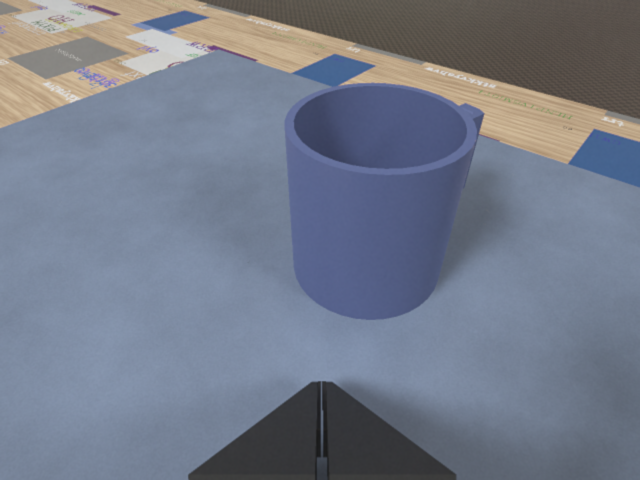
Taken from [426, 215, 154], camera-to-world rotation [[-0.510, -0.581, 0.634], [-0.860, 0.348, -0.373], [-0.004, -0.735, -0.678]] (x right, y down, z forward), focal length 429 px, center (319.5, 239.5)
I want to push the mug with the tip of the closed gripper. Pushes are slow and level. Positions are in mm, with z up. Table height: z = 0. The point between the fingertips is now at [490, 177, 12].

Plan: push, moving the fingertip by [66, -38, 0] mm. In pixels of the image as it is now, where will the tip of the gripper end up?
[319, 244]

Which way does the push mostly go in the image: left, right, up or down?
up

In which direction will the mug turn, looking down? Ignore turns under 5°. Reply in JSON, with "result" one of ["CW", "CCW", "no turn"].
{"result": "CW"}

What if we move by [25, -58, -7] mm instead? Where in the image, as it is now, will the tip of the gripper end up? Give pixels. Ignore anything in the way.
[404, 293]

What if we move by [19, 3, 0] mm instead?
[290, 355]

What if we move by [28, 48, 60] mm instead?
[103, 279]

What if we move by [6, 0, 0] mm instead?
[313, 378]

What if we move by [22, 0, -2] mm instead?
[292, 349]
